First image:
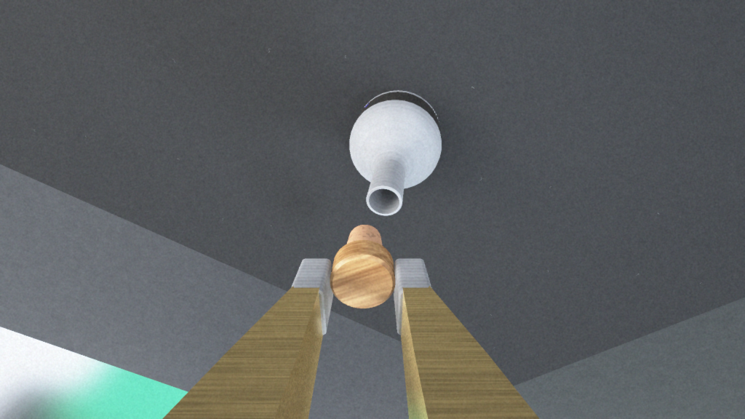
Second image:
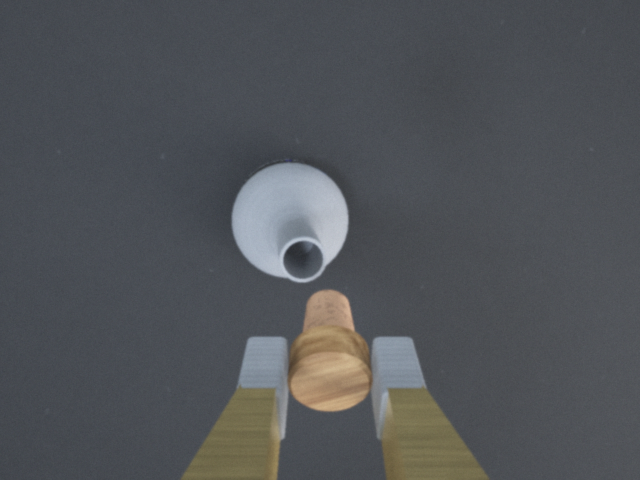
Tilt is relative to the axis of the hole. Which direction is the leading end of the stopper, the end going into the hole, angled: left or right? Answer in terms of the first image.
left
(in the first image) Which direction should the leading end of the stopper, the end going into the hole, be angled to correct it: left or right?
right
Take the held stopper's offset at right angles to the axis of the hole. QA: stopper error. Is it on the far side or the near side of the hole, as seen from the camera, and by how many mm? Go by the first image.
Near side, 3.4 mm
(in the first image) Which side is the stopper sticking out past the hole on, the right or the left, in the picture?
left
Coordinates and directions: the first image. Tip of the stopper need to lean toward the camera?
Yes
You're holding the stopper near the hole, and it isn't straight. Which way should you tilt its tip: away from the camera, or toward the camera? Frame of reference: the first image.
toward
